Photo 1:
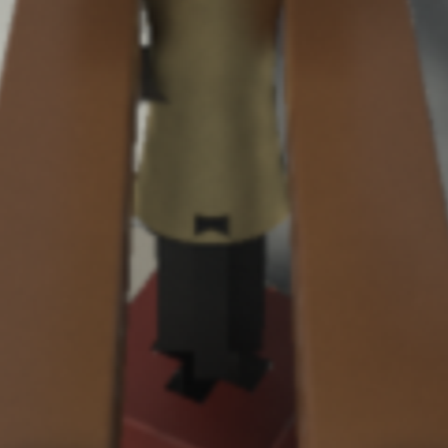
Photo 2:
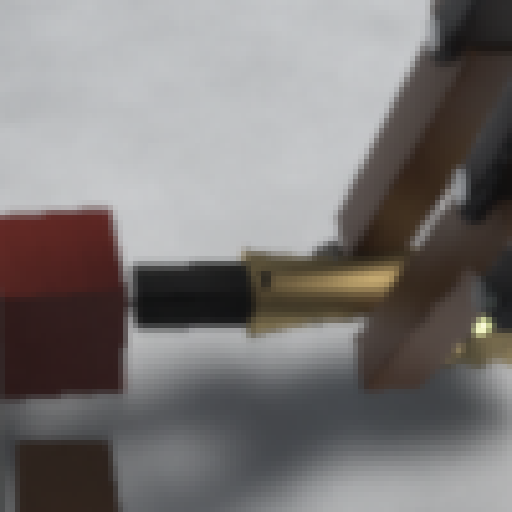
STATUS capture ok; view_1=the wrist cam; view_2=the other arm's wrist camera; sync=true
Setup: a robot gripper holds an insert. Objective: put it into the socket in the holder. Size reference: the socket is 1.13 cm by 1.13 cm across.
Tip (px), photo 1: (210, 340)
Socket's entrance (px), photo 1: (211, 355)
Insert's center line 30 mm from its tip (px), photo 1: (211, 108)
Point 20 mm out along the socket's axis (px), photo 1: (209, 214)
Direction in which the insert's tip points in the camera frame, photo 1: [-0.01, 0.82, 0.57]
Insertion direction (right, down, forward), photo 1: [0.00, 0.79, 0.61]
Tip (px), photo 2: (133, 298)
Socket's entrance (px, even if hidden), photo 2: (118, 299)
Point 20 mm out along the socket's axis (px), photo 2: (241, 290)
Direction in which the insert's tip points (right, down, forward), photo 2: [-1.00, 0.05, -0.07]
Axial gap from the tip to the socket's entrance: 2.4 mm
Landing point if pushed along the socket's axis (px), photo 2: (118, 299)
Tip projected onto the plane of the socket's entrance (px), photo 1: (210, 356)
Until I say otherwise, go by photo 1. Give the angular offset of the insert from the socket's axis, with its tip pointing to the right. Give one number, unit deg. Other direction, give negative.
-0.7
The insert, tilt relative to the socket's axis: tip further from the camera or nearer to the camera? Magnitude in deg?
Nearer, 2.6°
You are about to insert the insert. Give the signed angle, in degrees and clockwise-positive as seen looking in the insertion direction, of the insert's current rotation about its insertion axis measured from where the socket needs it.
-28.5°
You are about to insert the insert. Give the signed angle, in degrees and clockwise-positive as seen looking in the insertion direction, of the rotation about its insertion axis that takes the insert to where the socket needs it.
+28.5°
